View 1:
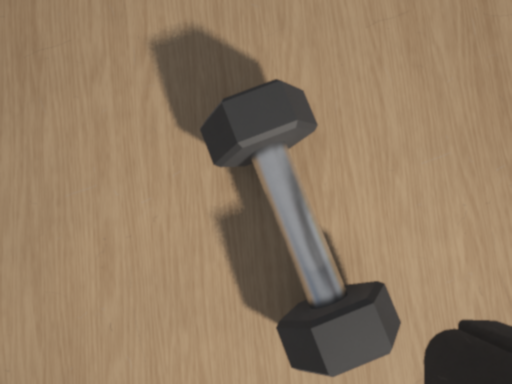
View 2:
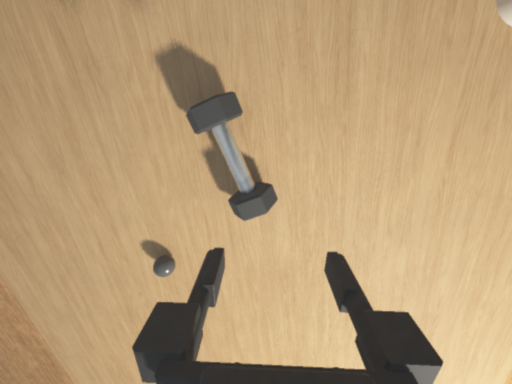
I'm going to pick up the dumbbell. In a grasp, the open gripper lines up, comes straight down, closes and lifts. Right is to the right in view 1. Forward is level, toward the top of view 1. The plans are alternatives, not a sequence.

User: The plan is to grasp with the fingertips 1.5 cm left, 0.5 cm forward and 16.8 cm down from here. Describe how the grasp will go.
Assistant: A finger hits the dumbbell on the way in.

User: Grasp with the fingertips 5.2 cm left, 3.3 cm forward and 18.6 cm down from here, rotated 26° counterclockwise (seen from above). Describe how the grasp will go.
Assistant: It's held firmly, and lifts cleanly.

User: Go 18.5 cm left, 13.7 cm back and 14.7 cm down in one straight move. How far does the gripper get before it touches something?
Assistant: All the way
